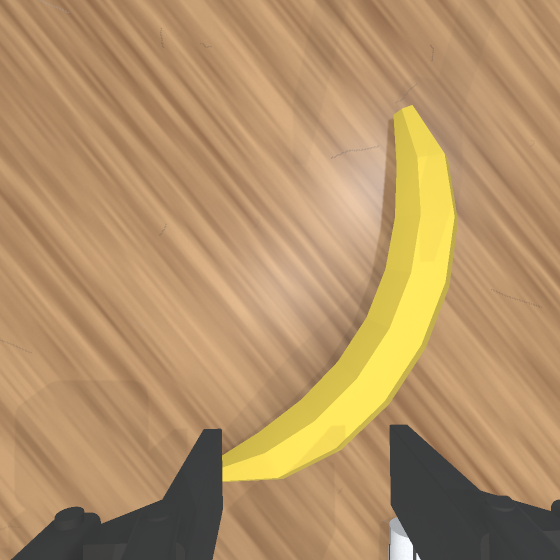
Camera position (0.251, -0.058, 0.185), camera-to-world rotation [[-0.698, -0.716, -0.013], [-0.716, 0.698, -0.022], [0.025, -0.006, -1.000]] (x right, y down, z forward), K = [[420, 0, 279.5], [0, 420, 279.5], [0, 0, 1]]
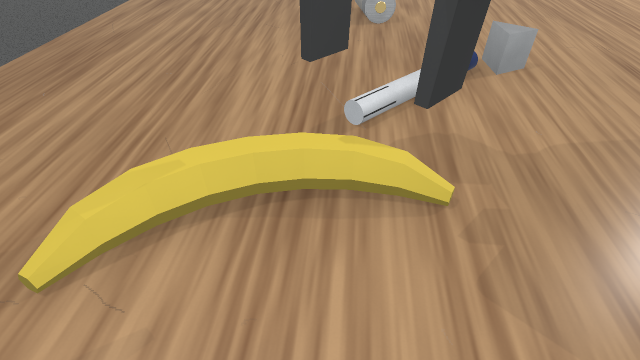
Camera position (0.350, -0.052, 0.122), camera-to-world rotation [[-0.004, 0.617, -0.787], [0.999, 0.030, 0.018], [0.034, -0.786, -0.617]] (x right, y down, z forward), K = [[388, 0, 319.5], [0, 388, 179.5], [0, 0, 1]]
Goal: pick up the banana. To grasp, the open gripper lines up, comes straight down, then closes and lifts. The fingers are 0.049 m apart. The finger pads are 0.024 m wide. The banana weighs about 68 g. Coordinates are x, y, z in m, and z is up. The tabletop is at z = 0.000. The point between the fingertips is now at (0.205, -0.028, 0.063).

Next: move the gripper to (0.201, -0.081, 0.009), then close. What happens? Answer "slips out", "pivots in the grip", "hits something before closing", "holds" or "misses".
holds

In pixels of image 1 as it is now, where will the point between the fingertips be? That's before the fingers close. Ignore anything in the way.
(390, 329)
